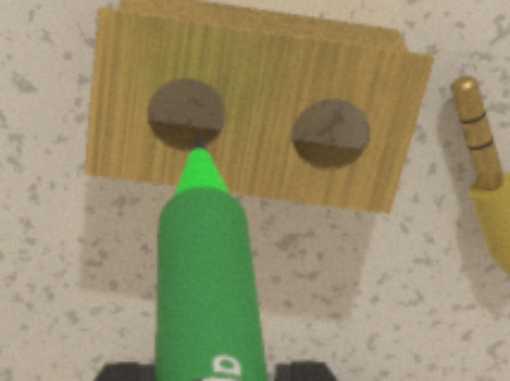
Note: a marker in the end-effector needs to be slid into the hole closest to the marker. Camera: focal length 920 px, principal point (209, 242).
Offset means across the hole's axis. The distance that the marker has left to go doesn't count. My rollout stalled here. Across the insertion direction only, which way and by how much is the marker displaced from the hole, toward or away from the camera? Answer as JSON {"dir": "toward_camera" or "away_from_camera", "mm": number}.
{"dir": "away_from_camera", "mm": 4.3}
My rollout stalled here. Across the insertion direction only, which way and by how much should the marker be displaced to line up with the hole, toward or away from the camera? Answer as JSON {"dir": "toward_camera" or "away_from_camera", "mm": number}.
{"dir": "toward_camera", "mm": 4.3}
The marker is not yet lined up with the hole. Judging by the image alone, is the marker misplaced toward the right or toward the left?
Toward the right
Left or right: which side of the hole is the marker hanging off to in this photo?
right
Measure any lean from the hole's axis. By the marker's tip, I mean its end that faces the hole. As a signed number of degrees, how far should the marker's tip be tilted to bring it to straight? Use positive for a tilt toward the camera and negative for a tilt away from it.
-2°
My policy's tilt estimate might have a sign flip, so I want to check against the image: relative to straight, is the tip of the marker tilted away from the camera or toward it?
The tip is tilted toward the camera.
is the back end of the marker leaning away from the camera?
yes
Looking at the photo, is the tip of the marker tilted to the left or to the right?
To the left.
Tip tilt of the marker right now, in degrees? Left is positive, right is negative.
+2°
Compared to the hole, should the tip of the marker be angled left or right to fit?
Right.
